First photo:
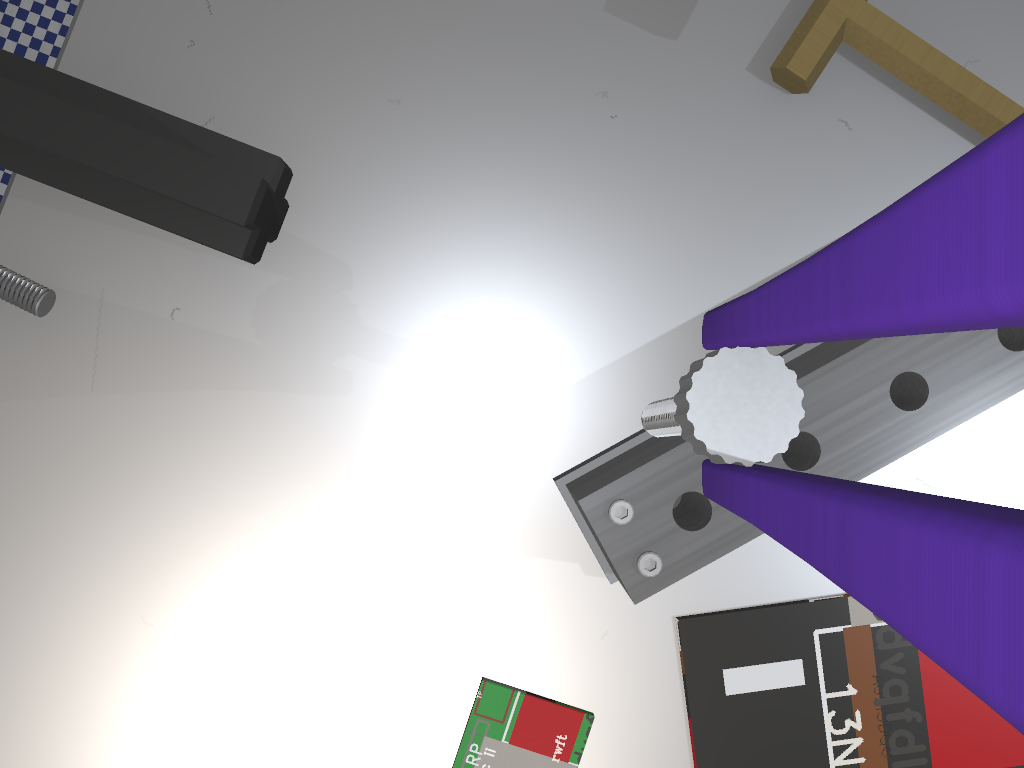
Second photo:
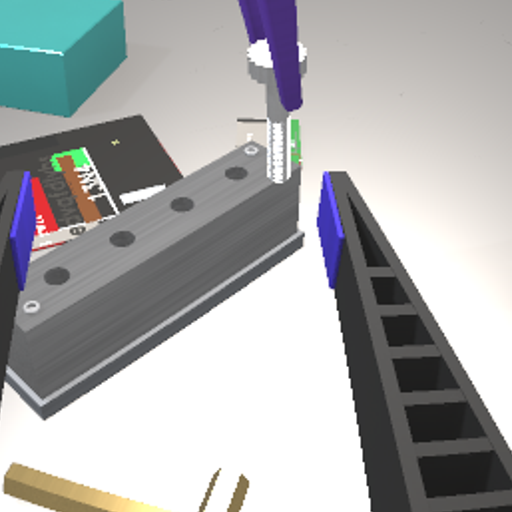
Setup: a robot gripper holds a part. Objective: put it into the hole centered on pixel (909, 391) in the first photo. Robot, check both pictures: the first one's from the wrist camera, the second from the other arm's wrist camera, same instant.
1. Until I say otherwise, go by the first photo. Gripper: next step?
Tilt the part's rear end 5° toward the bottom of the picture and 4° nearer to the camera, pivoting on its tip. Shift the part 7 mm toward the top of the picture and 44 mm further from the camera. Then slide it straight in.
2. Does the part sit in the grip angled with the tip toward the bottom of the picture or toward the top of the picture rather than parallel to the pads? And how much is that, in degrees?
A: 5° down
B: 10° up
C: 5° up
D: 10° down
A
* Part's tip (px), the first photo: (658, 419)
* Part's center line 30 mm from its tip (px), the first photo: (719, 409)
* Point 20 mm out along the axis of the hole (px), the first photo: (972, 392)
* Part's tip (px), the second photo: (279, 176)
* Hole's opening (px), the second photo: (122, 238)
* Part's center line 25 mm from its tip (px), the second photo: (277, 101)
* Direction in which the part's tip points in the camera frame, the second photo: [0.07, 0.78, 0.63]
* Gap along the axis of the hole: 8 mm
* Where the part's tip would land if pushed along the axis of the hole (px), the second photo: (278, 200)
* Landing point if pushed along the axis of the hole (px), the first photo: (649, 417)
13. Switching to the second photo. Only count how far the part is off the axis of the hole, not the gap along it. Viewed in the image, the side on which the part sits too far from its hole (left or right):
Right
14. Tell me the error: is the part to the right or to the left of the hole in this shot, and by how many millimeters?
To the right, 42 millimeters
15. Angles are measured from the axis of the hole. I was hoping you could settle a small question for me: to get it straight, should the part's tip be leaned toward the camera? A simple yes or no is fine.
Yes
